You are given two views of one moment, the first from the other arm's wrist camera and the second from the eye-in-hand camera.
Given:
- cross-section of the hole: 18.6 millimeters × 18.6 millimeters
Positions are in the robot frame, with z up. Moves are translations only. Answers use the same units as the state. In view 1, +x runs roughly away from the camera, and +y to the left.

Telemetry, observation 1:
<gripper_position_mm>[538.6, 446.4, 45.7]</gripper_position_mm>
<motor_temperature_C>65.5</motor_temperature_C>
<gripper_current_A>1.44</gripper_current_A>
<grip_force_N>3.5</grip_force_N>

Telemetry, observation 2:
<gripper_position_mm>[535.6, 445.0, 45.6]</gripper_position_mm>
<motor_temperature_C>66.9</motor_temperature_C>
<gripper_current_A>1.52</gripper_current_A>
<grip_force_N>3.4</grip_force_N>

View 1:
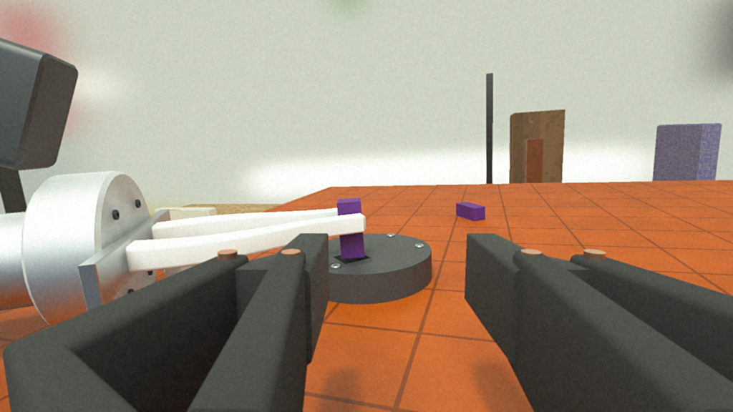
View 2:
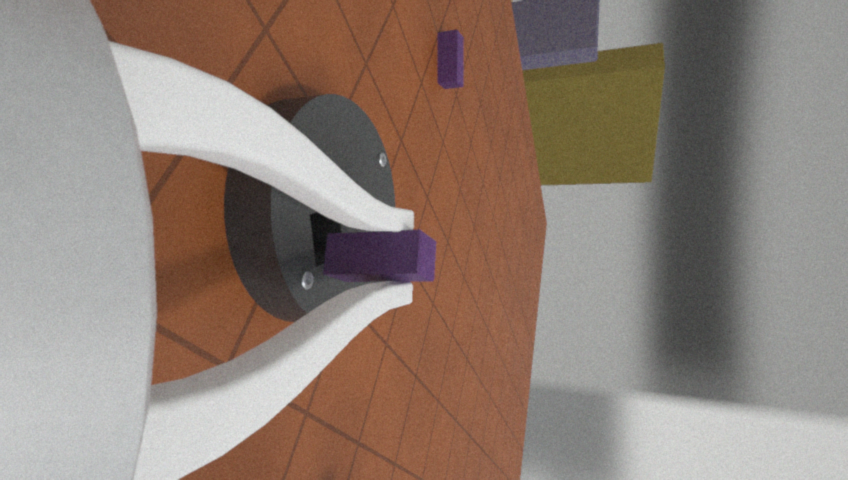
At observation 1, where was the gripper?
[538.6, 446.4, 45.7]
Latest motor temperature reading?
66.9 C
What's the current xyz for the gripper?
[535.6, 445.0, 45.6]
